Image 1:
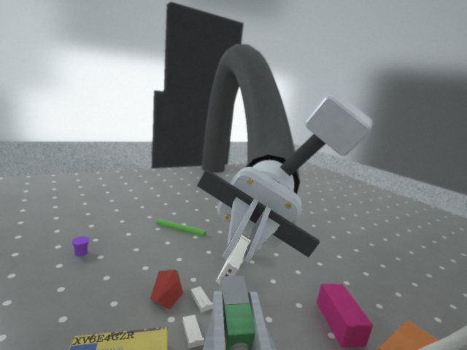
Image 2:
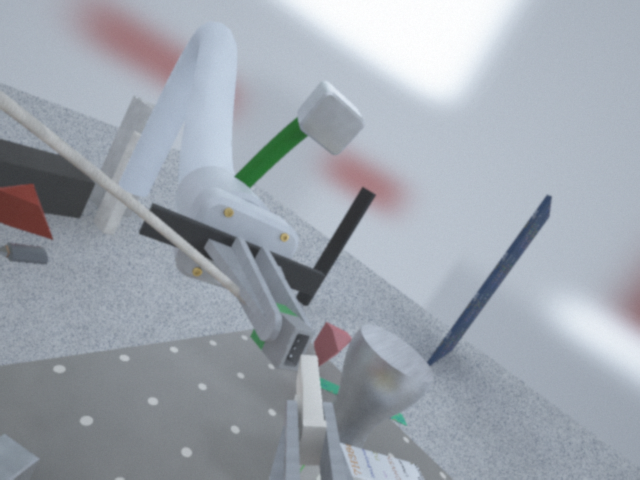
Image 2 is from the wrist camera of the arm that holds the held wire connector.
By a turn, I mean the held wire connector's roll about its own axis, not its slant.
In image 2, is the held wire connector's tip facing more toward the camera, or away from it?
Away
